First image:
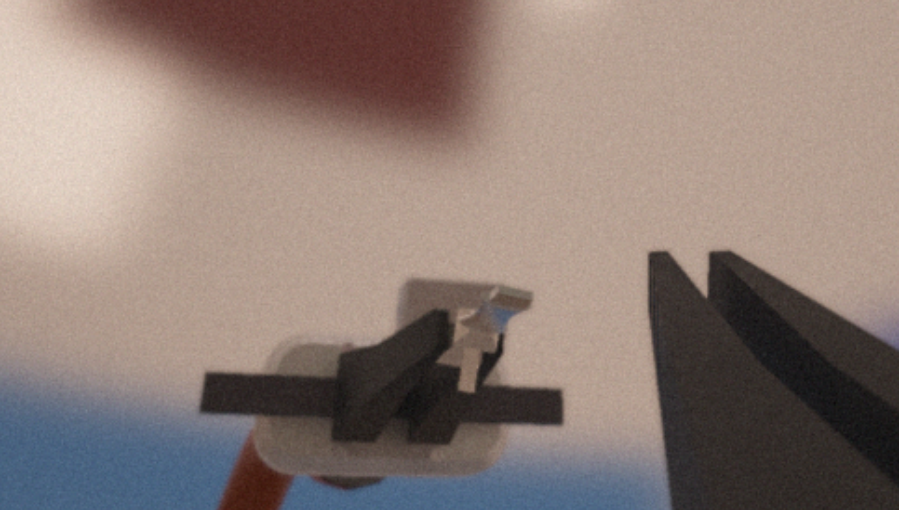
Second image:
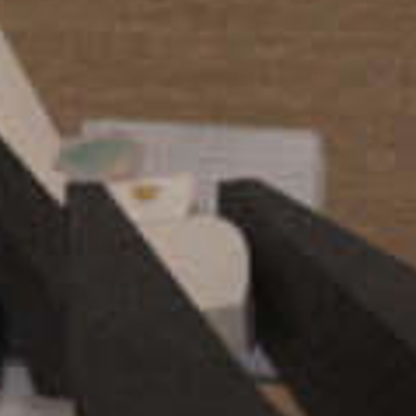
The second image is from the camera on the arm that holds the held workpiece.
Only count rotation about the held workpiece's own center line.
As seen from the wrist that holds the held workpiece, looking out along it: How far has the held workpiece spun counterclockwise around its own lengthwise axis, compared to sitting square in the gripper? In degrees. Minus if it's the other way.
8
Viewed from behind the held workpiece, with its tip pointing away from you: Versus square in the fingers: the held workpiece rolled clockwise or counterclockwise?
Counterclockwise
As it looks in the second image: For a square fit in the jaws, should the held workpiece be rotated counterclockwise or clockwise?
Clockwise
